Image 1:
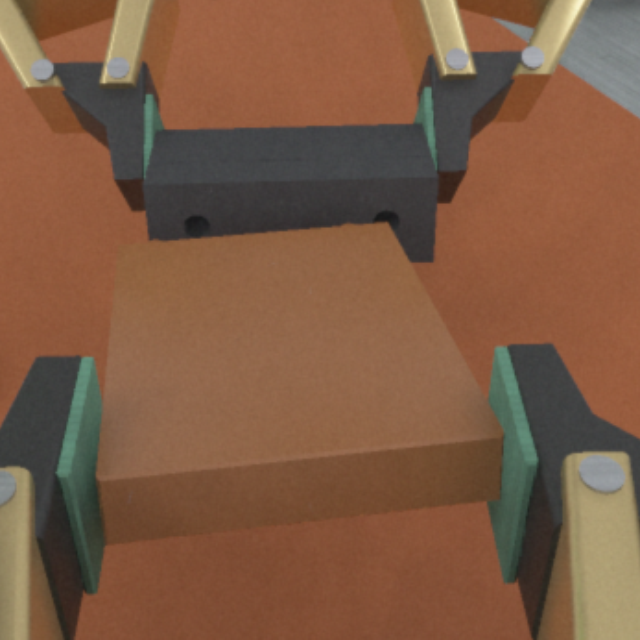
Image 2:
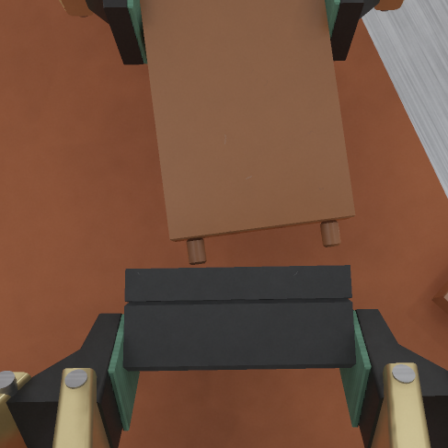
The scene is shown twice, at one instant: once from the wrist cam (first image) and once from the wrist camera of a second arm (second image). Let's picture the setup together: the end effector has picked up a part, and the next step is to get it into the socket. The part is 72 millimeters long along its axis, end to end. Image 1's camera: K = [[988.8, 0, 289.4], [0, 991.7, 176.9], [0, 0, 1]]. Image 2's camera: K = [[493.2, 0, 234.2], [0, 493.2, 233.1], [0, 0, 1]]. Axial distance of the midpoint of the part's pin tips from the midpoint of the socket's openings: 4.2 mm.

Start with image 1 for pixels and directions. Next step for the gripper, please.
Tilt the part's tail end 6° left and 8° to the far side, pivoting on its leading end. Move the part 7.2 mm right and 1.3 mm to the near side. Then guide it straight in.
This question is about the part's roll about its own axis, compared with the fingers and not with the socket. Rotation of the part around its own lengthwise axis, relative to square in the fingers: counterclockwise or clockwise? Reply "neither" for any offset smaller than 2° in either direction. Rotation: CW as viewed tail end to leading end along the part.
neither
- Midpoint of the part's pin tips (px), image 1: (252, 242)
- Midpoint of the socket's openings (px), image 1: (291, 224)
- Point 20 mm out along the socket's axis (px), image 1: (293, 285)
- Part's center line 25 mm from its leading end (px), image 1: (266, 304)
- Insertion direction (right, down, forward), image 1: [-0.01, -0.48, 0.88]
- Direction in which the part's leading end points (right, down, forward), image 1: [-0.12, -0.34, 0.93]
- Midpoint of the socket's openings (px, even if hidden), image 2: (237, 271)
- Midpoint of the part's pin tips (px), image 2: (265, 255)
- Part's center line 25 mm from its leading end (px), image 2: (252, 161)
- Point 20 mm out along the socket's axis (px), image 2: (236, 196)
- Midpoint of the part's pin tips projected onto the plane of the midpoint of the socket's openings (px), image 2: (265, 271)
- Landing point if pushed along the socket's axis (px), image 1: (253, 230)
